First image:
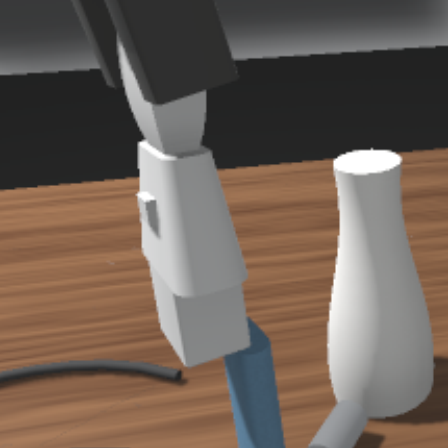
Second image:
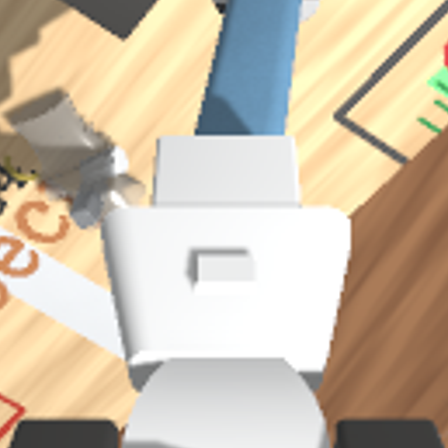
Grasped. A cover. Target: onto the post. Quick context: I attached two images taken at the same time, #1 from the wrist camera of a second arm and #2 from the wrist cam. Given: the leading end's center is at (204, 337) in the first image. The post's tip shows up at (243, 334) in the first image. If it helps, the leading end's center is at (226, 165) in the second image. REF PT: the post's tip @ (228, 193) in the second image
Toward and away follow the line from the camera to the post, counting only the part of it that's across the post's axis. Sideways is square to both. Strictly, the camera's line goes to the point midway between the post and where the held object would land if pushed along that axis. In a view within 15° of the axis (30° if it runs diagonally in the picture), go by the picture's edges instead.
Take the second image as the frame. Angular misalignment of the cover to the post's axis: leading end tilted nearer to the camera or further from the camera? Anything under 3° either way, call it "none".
none

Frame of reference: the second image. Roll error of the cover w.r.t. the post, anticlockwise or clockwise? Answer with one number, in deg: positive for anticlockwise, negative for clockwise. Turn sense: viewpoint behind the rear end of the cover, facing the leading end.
-3

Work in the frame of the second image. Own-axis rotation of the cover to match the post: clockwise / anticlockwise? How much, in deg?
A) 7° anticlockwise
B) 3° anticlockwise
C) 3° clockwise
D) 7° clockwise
B

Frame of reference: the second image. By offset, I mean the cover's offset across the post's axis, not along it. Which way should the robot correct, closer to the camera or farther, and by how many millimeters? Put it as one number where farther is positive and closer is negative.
+6.0 mm

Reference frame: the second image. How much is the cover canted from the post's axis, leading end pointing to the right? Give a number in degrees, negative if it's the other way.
-7

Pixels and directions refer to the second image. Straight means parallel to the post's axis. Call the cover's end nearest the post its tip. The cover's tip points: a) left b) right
a
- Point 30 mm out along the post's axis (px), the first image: (217, 163)
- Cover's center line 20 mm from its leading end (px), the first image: (184, 217)
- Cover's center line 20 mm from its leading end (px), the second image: (226, 288)
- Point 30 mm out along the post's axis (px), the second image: (193, 382)
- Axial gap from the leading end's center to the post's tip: 0.20 cm
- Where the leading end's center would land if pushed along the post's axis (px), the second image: (228, 155)
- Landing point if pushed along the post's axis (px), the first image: (206, 348)

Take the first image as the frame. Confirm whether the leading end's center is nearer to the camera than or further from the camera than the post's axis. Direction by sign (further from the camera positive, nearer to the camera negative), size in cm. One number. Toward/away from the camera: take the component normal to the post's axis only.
-0.14

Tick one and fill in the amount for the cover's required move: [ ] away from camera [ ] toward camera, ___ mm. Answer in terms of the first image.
Away from camera, 1.4 mm
